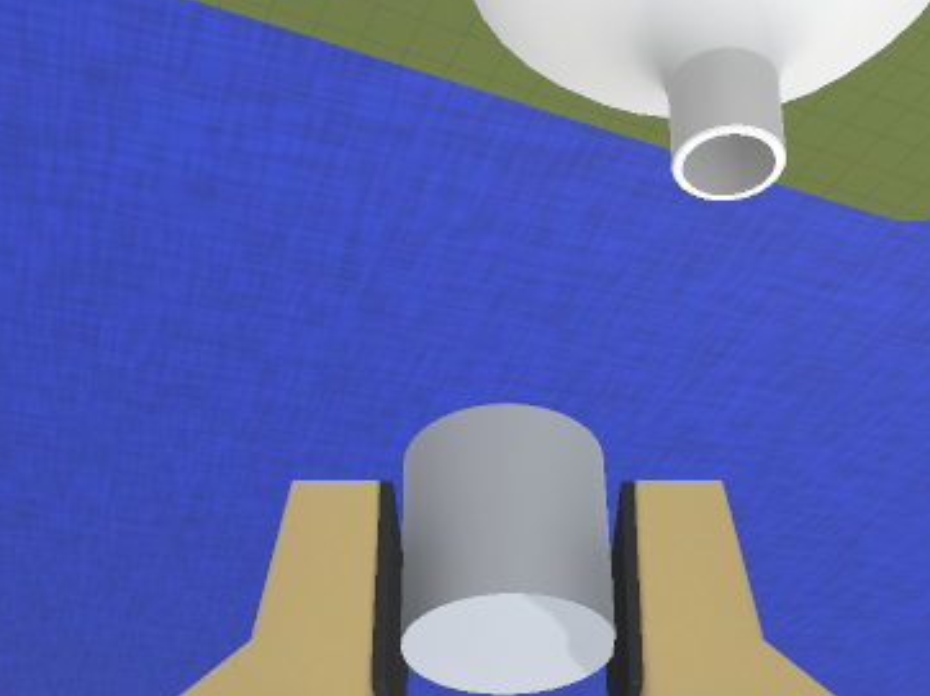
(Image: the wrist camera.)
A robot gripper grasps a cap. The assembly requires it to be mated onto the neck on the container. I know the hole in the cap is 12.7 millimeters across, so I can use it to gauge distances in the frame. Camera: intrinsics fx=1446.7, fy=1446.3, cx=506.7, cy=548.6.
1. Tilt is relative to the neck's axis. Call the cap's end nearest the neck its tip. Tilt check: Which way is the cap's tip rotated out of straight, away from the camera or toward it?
The tip is rotated 6° away from the camera.
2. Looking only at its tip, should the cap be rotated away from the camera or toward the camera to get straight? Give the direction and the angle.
Toward the camera, 6°
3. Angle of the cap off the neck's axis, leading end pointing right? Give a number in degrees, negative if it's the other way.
-2
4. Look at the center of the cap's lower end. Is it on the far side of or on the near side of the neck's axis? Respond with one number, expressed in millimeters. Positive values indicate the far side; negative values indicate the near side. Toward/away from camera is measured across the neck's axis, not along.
-7.2
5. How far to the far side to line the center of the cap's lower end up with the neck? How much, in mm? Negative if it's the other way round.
7.2
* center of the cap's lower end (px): (503, 462)
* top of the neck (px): (728, 165)
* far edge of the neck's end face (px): (726, 201)
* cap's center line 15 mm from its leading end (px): (508, 618)
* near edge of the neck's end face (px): (731, 126)
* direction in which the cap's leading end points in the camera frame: [-0.03, -0.85, 0.52]
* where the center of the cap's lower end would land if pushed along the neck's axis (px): (506, 128)
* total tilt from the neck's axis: 7°
